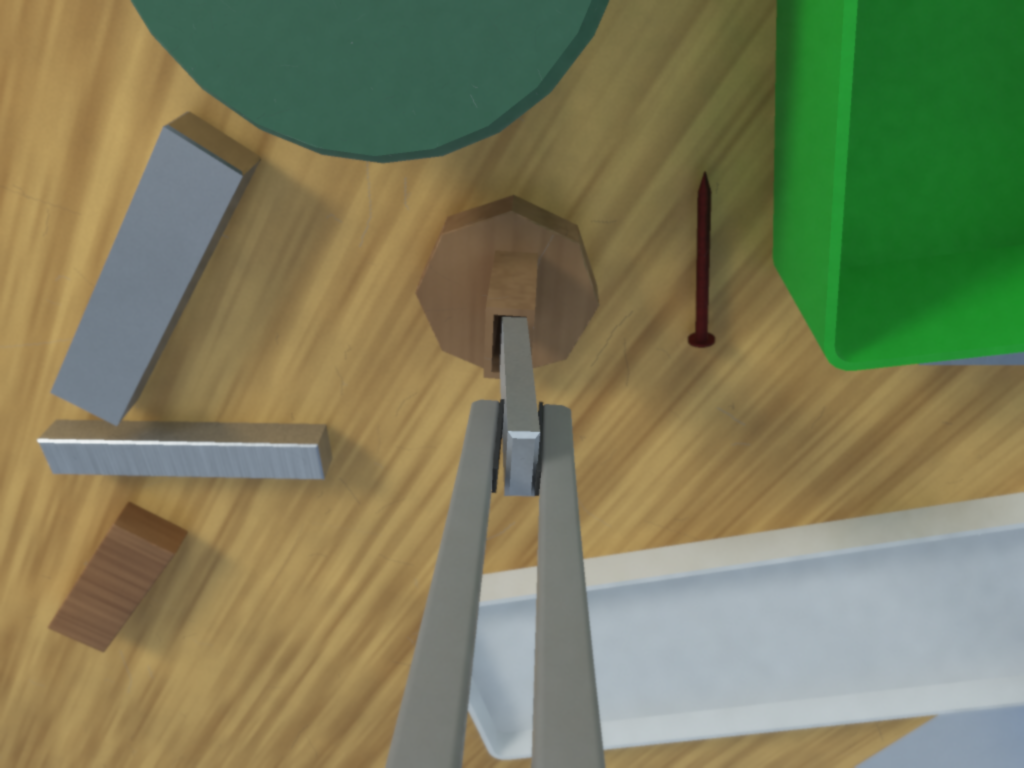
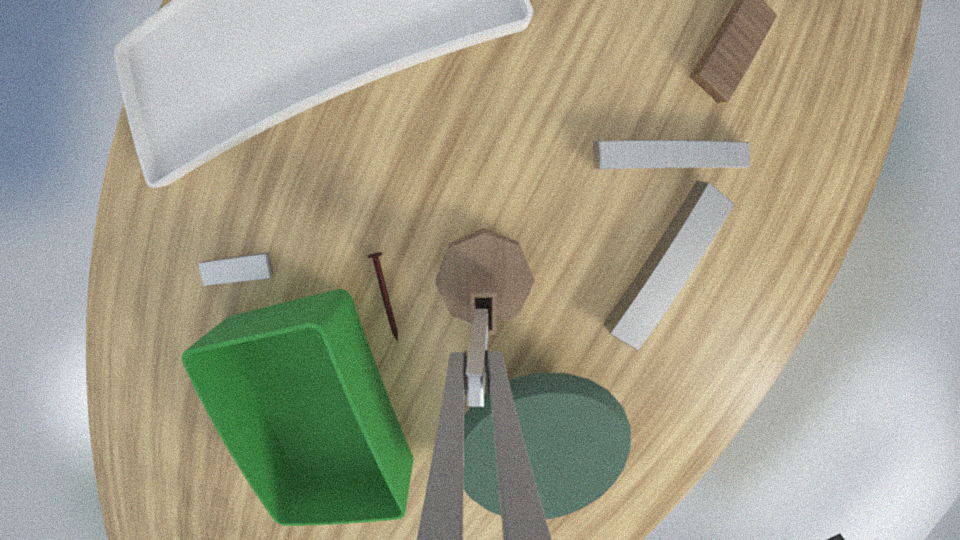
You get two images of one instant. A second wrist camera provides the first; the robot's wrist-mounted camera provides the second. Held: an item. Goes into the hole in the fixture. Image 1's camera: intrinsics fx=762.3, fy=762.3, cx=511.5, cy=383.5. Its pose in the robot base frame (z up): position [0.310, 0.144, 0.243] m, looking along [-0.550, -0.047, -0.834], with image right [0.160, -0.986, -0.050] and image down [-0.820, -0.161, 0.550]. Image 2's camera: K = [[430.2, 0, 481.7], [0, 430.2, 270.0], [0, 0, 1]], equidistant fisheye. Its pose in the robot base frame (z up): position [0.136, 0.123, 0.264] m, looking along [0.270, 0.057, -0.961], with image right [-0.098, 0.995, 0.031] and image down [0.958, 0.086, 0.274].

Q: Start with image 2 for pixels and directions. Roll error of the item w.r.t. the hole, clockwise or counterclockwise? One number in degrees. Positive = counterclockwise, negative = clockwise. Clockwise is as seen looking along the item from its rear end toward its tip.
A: 0
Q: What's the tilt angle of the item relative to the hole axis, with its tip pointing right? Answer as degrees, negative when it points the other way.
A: 5
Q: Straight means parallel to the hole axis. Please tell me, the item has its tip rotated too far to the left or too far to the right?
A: Too far to the right.
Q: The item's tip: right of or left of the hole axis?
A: Left
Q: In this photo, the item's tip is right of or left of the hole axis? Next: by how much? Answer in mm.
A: Left, 1 mm
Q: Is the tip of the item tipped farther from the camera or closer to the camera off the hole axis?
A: Closer
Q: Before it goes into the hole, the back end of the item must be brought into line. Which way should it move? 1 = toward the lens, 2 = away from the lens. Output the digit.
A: 1
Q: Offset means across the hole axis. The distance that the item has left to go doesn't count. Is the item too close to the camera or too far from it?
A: Too far
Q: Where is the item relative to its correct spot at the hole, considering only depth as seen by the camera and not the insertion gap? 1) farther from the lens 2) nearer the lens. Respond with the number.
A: 1
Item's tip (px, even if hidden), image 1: (513, 343)
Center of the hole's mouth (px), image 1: (508, 345)
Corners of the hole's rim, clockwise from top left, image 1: (493, 314), (526, 316), (522, 374), (491, 372)
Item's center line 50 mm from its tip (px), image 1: (521, 455)
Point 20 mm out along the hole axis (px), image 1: (503, 388)
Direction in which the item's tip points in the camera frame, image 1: [-0.03, -0.48, 0.88]
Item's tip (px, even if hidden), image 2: (481, 322)
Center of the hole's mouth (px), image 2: (483, 314)
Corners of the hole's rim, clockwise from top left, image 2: (474, 297), (492, 297), (492, 330), (475, 331)
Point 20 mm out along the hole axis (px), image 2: (485, 331)
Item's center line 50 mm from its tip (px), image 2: (475, 385)
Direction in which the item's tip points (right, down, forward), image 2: [0.04, -0.36, 0.93]
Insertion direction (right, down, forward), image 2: [-0.03, -0.27, 0.96]
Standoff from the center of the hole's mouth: 3 mm
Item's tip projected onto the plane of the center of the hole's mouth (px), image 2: (481, 319)
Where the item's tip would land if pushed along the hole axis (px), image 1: (513, 336)
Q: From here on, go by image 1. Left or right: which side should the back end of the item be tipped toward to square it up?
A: Left
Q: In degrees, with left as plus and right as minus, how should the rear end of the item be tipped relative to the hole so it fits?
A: +4°
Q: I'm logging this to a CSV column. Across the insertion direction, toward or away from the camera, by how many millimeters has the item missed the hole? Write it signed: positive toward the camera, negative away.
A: 3
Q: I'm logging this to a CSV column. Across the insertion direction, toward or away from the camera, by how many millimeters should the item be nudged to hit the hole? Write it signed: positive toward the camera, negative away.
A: -3
